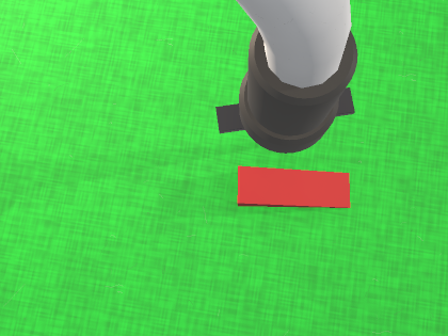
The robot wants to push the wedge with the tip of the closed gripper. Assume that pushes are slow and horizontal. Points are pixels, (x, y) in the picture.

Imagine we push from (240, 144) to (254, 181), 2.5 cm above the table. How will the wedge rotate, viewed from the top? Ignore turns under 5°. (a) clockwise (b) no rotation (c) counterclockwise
c
